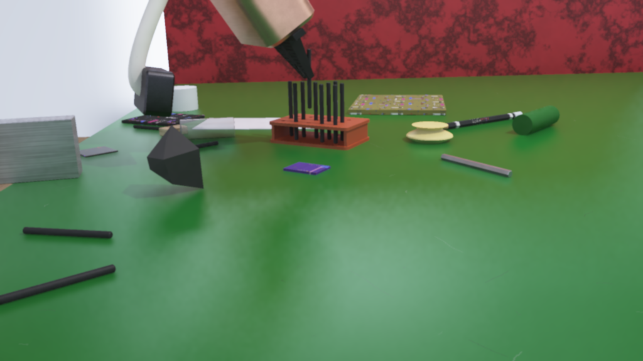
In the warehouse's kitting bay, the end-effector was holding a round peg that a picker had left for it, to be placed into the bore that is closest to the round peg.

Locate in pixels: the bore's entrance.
(308, 122)
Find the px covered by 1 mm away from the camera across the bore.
0.2
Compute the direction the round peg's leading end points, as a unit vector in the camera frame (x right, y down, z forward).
[0.01, 0.96, 0.27]
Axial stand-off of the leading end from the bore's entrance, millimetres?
14.3 mm
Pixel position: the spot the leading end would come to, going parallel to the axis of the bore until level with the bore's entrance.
(310, 122)
